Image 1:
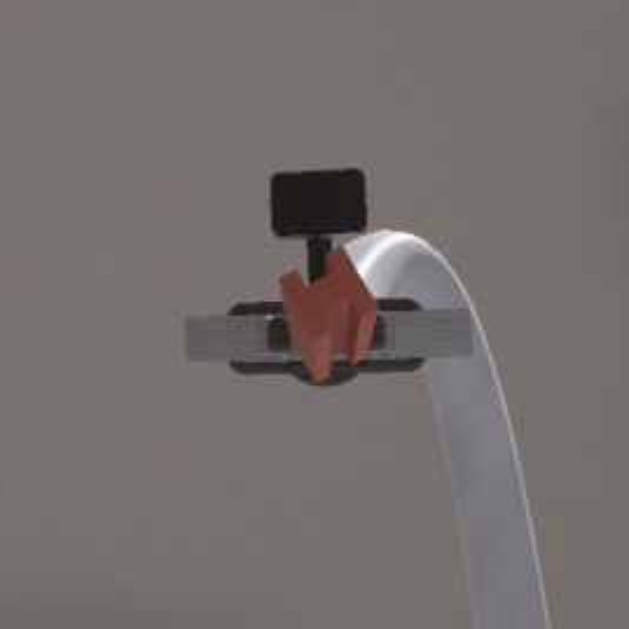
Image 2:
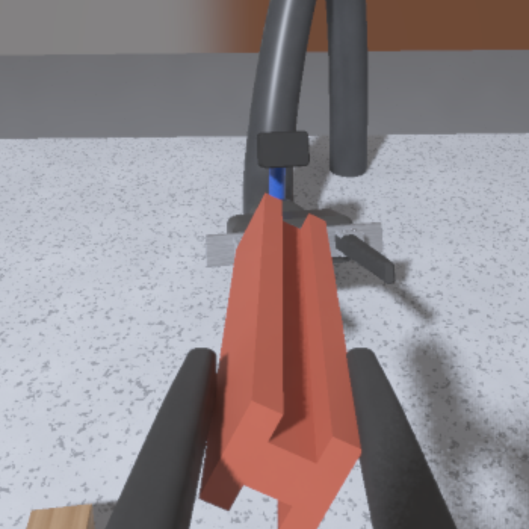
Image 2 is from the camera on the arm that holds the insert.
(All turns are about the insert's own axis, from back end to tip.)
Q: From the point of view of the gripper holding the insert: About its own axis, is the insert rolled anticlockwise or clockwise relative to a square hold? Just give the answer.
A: Clockwise

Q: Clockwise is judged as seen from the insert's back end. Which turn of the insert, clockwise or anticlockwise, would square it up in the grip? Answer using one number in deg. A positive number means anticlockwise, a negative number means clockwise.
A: 26.4

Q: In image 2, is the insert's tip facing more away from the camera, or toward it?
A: Away

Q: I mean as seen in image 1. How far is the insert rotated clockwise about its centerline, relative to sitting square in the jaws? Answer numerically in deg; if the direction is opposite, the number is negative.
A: -26.4

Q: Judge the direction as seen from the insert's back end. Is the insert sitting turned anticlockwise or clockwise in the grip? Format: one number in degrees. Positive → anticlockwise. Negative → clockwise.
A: -26.4
